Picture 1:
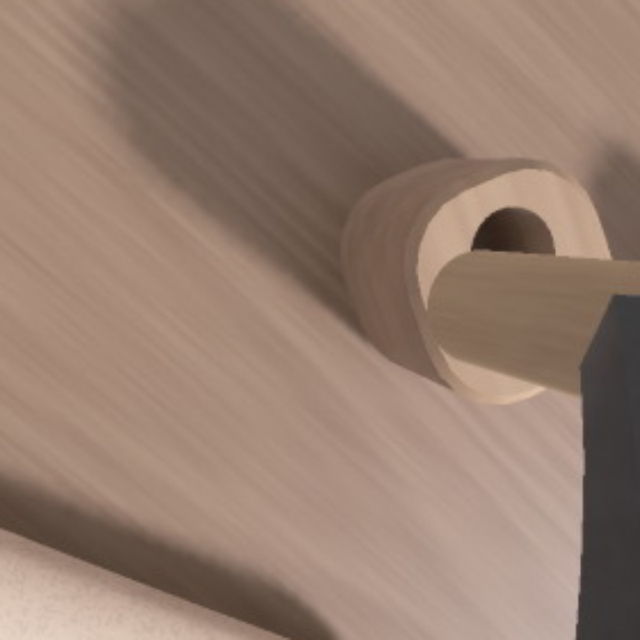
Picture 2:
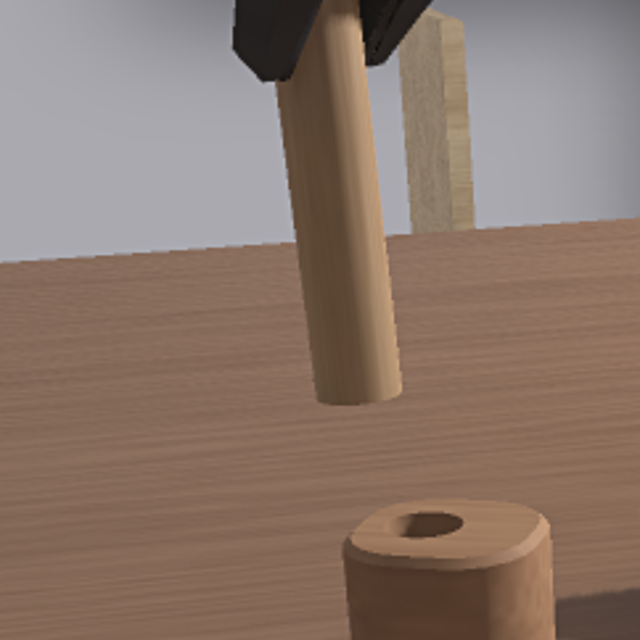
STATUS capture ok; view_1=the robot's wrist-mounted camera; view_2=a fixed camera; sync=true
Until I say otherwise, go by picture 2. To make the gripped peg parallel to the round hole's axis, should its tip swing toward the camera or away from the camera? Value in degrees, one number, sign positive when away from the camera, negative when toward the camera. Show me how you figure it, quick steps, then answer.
If it were straight, the gripped peg would be seen about 75° from end-on
It's seen about 77° from end-on
Its back end leans 77 - 75 = 2° away from the camera, so its tip points toward the camera
Answer: 2

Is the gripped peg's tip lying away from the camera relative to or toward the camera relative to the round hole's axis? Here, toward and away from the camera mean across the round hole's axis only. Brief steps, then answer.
Picture 2: tip at (359, 394), round hole at (423, 524)
Picture 1: tip at (479, 307), round hole at (513, 254)
Let g be the gap along the axis, d the offset away from picture 2's camera, and s the offset to the right in picture 2
s ≈ -8.1 mm
In picture 2 it looks 19.3 mm out along the axis: 0.95 g + 0.32 d = 19.3
In picture 1 it looks 6.2 mm across the axis (down is positive): -0.78 d + 0.62 s = 6.2
Solving: g = 25.2 mm, d = -14.4 mm
Answer: toward
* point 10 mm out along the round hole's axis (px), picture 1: (547, 260)
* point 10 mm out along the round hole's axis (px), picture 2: (419, 464)
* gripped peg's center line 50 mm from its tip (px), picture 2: (315, 30)
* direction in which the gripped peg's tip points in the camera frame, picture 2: [0.07, 0.93, 0.37]
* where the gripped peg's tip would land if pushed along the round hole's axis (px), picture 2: (373, 559)
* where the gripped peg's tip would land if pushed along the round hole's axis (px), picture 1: (400, 285)
